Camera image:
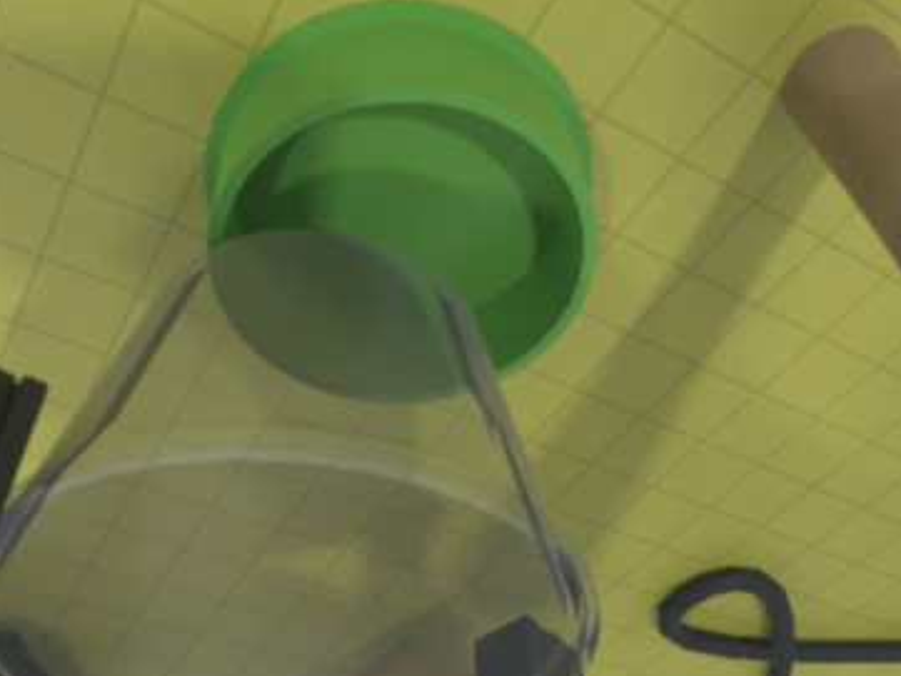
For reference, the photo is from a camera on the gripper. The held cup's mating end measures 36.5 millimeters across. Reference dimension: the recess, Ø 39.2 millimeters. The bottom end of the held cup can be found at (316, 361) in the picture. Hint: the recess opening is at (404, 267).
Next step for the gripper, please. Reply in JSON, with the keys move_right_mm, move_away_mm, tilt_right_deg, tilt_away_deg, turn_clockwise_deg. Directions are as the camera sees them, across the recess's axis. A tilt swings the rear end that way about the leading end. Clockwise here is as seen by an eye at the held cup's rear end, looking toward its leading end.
{"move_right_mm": 9.6, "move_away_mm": -8.2, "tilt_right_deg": 3, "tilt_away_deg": -3, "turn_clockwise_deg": 0}
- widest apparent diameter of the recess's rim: 362 px
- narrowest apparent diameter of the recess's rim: 291 px
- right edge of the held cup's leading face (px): (482, 366)
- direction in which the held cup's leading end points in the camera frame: [0.00, -0.73, 0.69]
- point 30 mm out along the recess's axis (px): (418, 481)
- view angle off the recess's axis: 37 degrees
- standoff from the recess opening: 6 mm
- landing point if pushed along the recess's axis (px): (318, 324)
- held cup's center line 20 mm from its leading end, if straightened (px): (310, 506)
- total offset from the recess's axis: 13 mm
